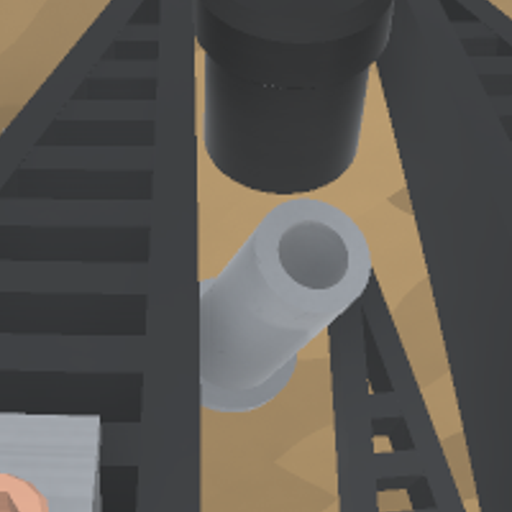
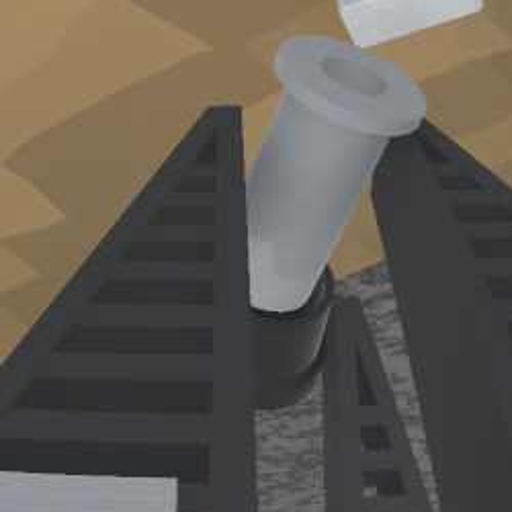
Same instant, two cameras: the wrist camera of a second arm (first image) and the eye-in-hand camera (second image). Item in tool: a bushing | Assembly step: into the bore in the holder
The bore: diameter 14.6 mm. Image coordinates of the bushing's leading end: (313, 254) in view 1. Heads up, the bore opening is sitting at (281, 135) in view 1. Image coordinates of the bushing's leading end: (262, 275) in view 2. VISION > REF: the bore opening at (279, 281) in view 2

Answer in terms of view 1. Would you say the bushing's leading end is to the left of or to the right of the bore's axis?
right
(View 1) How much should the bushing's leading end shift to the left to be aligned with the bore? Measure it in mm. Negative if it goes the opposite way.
5.2
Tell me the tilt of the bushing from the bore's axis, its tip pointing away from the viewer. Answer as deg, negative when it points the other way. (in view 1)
-11
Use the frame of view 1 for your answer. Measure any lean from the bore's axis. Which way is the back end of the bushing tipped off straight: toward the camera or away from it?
The back end is tipped away from the camera.
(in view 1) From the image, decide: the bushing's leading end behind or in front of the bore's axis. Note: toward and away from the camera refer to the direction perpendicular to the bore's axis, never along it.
in front
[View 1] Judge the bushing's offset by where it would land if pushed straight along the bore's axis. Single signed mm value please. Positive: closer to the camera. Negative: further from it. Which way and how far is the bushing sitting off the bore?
6.9
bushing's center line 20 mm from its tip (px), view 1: (257, 314)
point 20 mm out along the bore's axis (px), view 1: (270, 246)
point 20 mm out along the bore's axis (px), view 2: (295, 196)
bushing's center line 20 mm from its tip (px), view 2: (316, 159)
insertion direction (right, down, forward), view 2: [-0.02, 0.71, 0.70]
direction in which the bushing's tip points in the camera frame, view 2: [-0.29, 0.82, 0.49]
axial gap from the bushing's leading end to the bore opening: 12.0 mm
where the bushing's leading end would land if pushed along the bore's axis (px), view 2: (254, 322)
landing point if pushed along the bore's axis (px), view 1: (323, 186)
